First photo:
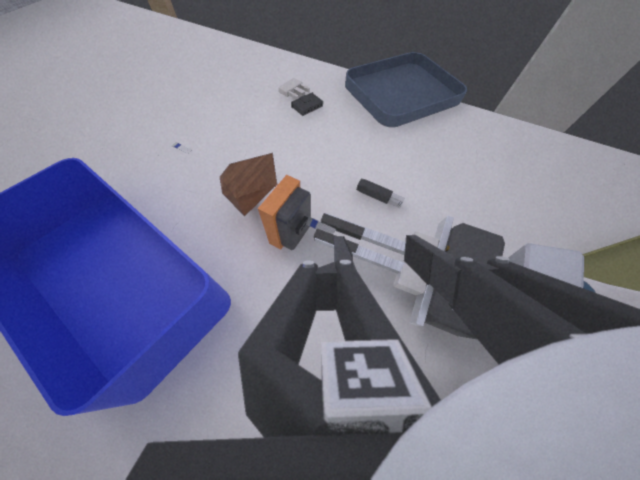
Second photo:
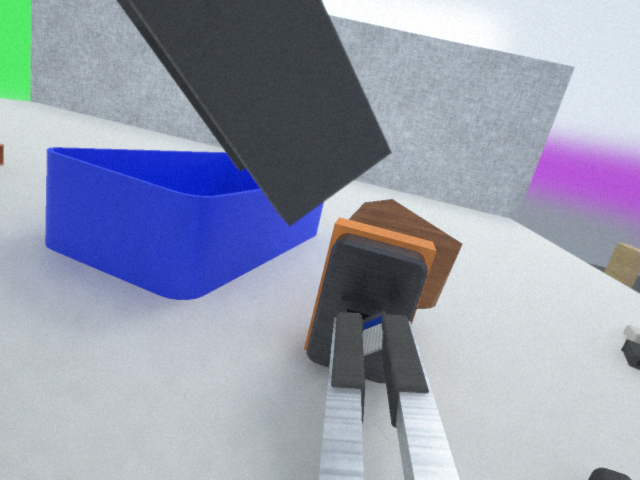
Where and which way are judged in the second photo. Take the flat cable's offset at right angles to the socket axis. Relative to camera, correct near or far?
Far
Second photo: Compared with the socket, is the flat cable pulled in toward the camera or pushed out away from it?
Pulled in
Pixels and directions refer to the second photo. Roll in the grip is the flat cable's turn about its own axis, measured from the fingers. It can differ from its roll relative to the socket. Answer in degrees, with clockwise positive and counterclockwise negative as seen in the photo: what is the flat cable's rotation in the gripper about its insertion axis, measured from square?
-28.8°
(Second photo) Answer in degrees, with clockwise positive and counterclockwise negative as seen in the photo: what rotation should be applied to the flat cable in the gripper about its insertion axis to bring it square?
+28.8°
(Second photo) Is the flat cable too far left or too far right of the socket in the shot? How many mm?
Right, 6.7 mm
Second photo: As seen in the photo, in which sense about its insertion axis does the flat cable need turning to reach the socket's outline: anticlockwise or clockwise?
clockwise
